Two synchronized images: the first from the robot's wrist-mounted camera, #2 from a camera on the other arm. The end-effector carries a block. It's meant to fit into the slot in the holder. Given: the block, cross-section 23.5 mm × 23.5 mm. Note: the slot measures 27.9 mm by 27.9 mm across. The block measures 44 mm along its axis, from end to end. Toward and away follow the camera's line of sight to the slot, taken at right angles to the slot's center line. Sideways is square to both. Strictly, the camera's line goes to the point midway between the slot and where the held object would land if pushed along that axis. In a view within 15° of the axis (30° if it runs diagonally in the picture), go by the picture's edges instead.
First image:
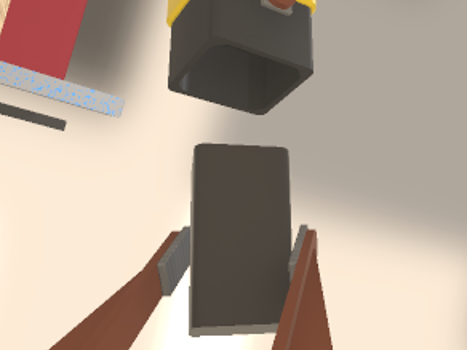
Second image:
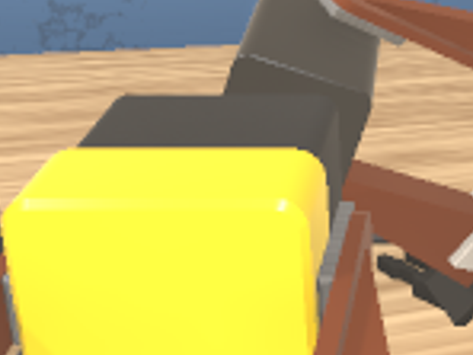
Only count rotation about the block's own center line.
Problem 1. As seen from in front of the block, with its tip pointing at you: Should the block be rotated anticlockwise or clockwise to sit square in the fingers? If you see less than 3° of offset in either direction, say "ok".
Clockwise
